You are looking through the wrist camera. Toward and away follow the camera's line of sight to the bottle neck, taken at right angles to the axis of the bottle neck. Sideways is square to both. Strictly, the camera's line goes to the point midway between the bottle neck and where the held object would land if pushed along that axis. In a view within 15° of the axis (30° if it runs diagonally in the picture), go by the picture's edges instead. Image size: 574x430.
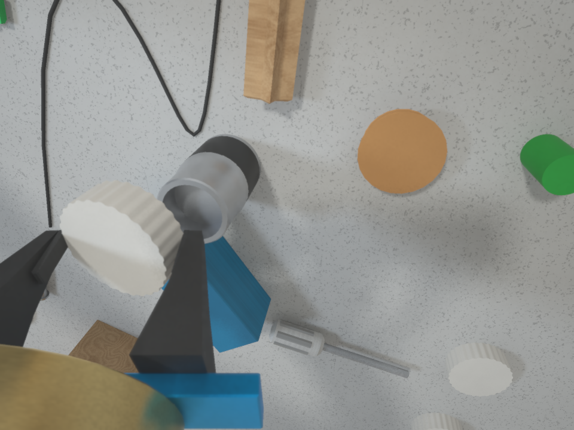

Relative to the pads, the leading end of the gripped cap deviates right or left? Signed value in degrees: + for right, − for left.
18
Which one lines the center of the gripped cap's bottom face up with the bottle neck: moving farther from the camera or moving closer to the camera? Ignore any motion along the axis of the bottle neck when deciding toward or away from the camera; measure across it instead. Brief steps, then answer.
Leading end at [136, 229], bottle neck at [192, 213]
Gap along the axis ≈ 41.0 mm
Pushed straight on, it lands at [179, 185]
Its miss has a component of 13.9 px closer to the camera
Scale that way ≈ 1.59 px/mm
Offset = 13.9 / 1.59 = 8.7 mm
Answer: Farther
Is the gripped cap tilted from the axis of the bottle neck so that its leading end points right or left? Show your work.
Leading end at [136, 229]
10 mm back along its center line: [119, 244]
If it were straight, that would be at [122, 243]
The difference has a component of 1.5 px left
At about 2.76 px/mm, that's 1.5 / 2.76 = 0.5 mm
Its tail end leans asin(0.5 / 10) = 3° that way, so its leading end points right
Answer: Right
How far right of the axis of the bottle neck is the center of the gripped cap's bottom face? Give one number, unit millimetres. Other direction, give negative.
-13.8
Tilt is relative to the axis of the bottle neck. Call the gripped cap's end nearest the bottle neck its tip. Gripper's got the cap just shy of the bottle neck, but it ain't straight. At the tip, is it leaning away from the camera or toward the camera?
Toward
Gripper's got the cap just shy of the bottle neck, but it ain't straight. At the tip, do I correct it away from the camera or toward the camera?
Away
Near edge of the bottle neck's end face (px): [212, 190]
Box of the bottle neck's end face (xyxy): [157, 179, 227, 243]
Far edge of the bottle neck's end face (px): [173, 233]
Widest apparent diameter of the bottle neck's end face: 75 px
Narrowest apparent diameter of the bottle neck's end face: 58 px
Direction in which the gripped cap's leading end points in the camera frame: [0.30, -0.55, 0.78]
